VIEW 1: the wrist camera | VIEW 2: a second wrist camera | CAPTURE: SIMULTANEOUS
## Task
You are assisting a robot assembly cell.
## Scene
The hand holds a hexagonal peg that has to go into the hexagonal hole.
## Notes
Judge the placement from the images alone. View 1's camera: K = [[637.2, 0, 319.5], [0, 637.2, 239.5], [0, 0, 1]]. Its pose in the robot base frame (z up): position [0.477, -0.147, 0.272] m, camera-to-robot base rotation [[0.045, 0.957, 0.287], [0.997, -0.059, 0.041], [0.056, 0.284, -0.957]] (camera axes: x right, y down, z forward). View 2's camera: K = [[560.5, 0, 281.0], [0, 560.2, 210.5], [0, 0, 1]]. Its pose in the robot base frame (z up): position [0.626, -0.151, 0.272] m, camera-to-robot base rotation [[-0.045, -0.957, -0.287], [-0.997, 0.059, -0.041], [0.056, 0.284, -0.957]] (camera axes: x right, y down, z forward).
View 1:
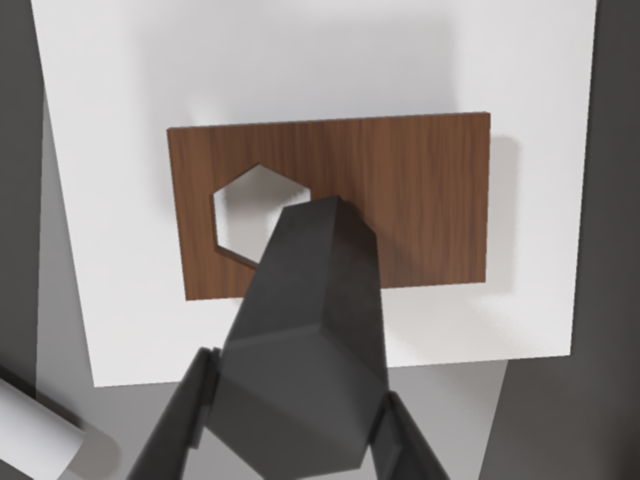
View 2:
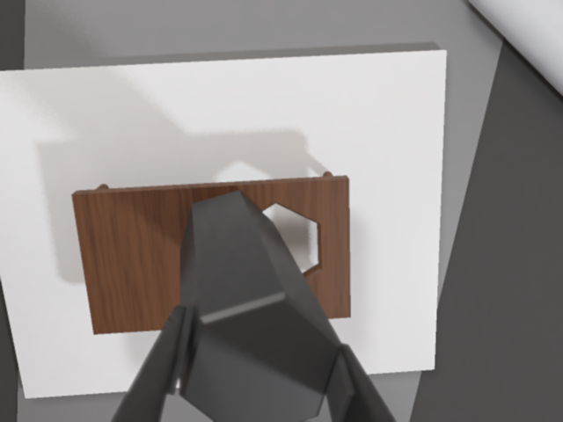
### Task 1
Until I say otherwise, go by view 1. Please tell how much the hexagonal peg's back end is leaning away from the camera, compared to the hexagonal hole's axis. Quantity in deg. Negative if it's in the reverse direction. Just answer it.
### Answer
1.2
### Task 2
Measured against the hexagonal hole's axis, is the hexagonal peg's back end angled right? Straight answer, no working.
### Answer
No
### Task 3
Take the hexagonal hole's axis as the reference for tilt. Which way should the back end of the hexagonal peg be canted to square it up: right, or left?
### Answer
It should be canted right.
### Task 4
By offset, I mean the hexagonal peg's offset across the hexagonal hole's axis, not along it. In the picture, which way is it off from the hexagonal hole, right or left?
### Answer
right
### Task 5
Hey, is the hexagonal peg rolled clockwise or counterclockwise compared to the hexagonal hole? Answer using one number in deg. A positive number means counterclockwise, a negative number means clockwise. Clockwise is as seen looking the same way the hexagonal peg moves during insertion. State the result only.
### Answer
-18.7
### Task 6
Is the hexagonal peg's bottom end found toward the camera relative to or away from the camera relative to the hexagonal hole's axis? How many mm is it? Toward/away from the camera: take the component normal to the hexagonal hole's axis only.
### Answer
9.7 mm away
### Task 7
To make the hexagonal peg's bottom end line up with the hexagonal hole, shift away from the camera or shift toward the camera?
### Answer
Toward
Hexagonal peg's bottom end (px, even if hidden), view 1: (322, 244)
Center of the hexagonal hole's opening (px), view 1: (263, 220)
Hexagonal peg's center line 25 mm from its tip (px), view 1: (318, 268)
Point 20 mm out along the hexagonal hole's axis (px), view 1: (261, 235)
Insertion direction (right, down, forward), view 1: [-0.06, -0.28, 0.96]
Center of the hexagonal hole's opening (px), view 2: (278, 250)
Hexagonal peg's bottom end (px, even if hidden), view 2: (227, 235)
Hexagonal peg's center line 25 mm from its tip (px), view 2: (231, 254)
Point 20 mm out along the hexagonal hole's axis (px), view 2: (280, 267)
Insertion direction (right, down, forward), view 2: [-0.06, -0.28, 0.96]
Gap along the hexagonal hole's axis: 4.0 mm
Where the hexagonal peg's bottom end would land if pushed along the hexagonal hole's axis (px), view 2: (227, 232)
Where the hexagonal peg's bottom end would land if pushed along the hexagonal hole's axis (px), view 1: (321, 241)
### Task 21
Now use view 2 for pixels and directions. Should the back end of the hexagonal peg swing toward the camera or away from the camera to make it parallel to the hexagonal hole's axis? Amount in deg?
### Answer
1.4° away
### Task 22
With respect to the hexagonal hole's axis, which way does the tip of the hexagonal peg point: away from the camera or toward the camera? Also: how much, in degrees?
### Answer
1.4° away
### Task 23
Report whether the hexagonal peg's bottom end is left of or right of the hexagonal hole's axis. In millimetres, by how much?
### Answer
22.3 mm left
